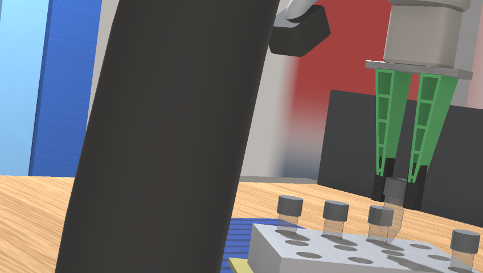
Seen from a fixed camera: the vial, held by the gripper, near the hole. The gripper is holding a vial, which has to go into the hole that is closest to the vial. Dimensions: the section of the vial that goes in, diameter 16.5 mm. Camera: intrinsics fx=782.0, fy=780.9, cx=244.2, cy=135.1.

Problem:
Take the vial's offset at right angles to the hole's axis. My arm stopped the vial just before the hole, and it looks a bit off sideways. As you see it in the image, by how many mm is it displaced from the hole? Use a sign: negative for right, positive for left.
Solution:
+5.6 mm

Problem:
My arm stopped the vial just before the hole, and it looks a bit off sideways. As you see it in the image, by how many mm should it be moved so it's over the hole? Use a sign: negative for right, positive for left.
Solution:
-5.6 mm

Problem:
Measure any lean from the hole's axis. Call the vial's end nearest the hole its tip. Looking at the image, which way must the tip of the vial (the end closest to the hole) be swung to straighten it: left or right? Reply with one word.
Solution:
right

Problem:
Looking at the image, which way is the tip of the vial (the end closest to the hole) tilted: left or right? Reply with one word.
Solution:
left
